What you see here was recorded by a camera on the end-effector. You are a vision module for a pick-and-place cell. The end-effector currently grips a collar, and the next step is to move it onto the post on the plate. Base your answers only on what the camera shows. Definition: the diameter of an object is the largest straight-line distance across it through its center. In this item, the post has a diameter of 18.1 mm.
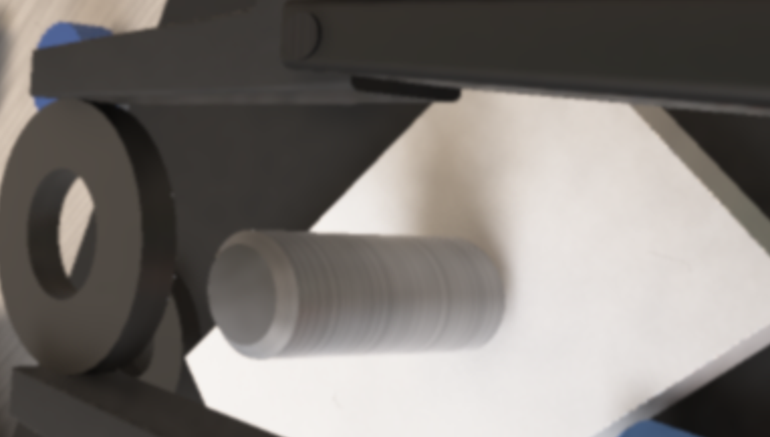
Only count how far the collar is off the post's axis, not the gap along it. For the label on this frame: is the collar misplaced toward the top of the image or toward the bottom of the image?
Top
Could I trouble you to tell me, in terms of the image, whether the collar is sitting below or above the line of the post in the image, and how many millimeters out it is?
Above, 8.1 mm
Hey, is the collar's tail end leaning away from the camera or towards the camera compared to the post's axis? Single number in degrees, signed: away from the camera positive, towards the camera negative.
0
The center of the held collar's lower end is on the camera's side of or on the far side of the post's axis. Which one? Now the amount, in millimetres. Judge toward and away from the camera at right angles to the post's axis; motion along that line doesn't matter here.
10.7 mm to the far side
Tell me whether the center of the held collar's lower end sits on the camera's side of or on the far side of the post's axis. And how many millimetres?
10.7 mm to the far side
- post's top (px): (240, 294)
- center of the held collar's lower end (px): (93, 234)
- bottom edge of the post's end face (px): (242, 345)
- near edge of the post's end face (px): (276, 296)
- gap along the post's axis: 17.5 mm
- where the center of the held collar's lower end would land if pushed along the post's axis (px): (190, 237)
